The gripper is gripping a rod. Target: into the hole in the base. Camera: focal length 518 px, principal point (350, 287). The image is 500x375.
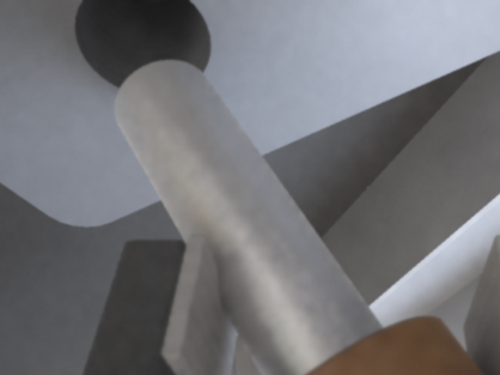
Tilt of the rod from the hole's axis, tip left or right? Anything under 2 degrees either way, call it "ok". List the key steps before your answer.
Tip at (165, 105)
30 mm back along its center line: (262, 257)
If it were straight, that would be at (181, 273)
The difference has a component of 83.0 px right
At about 8.52 px/mm, that's 83.0 / 8.52 = 9.7 mm
Its tail end leans asin(9.7 / 30) = 19° that way, so its tip points left
Answer: left
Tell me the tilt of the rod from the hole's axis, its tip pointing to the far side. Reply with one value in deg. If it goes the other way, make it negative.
0
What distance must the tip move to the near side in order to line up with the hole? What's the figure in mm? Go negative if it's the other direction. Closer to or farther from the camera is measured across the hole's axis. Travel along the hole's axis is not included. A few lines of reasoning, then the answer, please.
Tip at (165, 105), hole at (146, 42)
Gap along the axis ≈ 7.6 mm
Pushed straight in, it lands at (162, 72)
Its miss has a component of 29.7 px to the far side
Scale that way ≈ 6.14 px/mm
Offset = 29.7 / 6.14 = 4.8 mm
Answer: 4.8
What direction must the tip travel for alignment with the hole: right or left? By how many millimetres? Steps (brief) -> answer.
Tip at (165, 105), hole at (146, 42)
Gap along the axis ≈ 7.6 mm
Pushed straight in, it lands at (162, 72)
Its miss has a component of 13.6 px right
Scale that way ≈ 7.18 px/mm
Offset = 13.6 / 7.18 = 1.9 mm
Answer: left, 1.9 mm
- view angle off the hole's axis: 32 degrees
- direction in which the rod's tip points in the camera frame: [-0.53, -0.76, 0.37]
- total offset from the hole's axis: 5.2 mm
